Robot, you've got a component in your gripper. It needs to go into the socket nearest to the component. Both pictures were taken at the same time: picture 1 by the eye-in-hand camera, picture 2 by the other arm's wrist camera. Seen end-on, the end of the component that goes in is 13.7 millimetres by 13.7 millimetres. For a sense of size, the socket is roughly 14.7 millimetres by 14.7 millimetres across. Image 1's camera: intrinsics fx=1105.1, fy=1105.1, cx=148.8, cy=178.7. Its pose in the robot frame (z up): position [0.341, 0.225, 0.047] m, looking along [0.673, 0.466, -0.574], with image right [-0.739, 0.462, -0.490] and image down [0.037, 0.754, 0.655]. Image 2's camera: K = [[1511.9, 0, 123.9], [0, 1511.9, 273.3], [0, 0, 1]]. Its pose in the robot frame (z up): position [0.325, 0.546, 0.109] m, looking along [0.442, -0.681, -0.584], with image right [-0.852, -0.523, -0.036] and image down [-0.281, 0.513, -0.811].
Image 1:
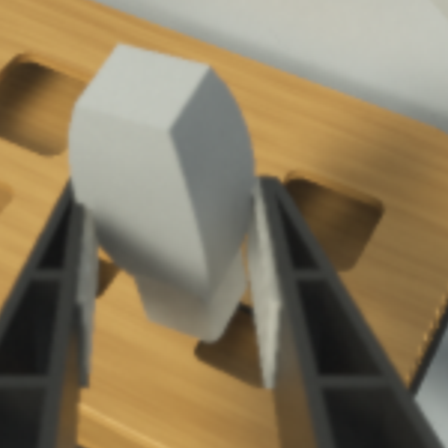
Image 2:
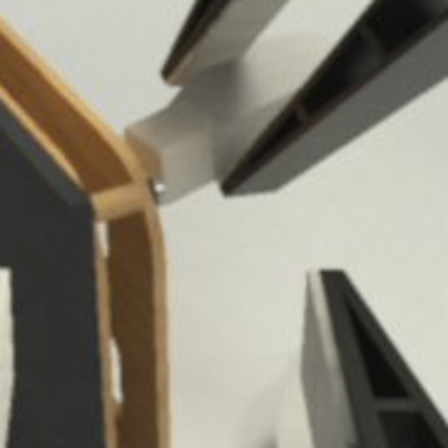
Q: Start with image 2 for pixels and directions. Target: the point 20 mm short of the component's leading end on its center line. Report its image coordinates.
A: (224, 127)
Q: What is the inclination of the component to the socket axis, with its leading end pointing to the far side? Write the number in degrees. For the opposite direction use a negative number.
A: -4
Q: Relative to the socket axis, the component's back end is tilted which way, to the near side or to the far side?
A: far side
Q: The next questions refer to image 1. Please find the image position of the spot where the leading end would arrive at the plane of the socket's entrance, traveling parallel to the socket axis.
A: (194, 344)
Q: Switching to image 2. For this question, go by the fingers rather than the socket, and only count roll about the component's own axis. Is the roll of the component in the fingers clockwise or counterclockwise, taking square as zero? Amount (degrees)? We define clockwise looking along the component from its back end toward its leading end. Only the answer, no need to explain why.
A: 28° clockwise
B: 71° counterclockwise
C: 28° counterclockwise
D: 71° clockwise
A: A
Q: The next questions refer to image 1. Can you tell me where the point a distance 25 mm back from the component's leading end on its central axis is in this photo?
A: (173, 207)
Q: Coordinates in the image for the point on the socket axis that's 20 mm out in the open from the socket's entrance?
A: (254, 274)
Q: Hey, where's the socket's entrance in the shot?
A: (245, 342)
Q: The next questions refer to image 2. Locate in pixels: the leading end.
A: (144, 167)
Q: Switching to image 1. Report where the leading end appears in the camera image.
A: (197, 300)
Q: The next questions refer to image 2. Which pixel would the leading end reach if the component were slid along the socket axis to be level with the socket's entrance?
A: (84, 184)
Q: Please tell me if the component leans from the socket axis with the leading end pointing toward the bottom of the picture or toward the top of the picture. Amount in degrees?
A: down, 9°
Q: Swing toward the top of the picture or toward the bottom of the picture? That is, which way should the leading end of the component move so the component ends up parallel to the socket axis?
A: up
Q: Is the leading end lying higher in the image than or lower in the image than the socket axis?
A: higher
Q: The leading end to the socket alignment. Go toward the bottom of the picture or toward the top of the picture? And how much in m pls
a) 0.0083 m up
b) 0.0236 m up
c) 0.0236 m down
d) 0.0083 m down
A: d
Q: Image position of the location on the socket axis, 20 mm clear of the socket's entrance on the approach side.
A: (193, 196)
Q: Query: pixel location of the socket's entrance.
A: (102, 223)
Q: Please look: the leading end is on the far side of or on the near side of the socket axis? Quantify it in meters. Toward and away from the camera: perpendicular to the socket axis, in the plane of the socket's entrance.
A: far side, 0.0036 m
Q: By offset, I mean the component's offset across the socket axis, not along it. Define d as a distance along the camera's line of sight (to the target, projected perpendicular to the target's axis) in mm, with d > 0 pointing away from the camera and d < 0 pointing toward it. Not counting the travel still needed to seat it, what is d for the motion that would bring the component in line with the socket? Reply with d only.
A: -3.6
